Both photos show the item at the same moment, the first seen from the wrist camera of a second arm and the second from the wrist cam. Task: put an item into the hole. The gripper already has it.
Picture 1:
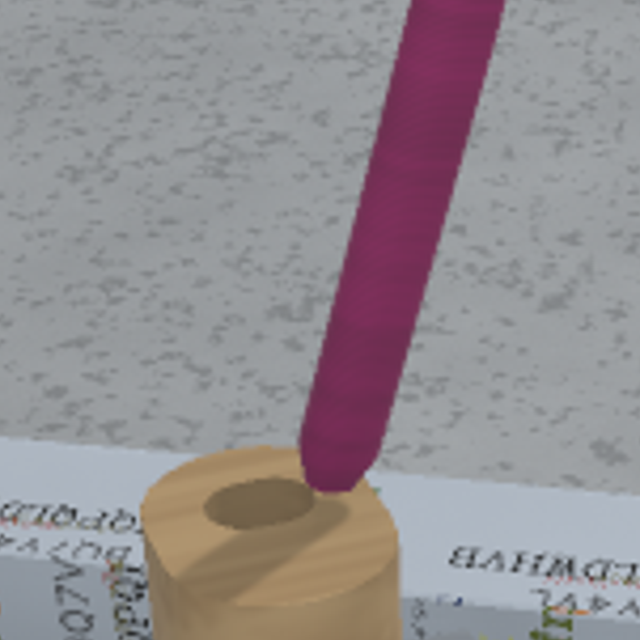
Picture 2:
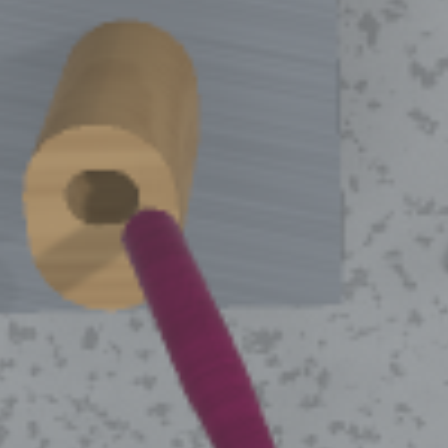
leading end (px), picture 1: [329, 483]
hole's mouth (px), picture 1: [259, 503]
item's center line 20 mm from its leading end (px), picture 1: [379, 294]
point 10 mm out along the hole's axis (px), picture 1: [253, 412]
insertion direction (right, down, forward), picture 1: [0.06, 0.77, 0.64]
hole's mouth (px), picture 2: [102, 197]
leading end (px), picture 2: [144, 221]
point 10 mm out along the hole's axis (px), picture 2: [94, 226]
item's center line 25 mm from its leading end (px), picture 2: [179, 300]
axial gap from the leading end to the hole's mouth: 2 mm
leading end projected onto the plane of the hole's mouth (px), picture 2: [146, 214]
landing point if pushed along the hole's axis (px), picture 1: [330, 504]
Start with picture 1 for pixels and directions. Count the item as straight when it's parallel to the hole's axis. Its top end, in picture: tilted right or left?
right
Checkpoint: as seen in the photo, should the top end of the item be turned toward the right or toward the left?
left
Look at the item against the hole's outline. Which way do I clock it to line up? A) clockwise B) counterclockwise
A
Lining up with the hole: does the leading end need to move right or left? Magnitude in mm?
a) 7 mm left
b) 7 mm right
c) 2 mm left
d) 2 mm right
a
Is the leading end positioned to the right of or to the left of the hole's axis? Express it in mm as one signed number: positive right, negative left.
7
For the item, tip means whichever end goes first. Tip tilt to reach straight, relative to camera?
2.5° away from the camera.
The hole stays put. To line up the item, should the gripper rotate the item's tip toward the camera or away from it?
Rotate the tip 2.5° away from the camera.
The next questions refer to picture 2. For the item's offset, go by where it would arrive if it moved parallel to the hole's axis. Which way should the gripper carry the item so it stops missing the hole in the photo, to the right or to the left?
It should carry it to the left.
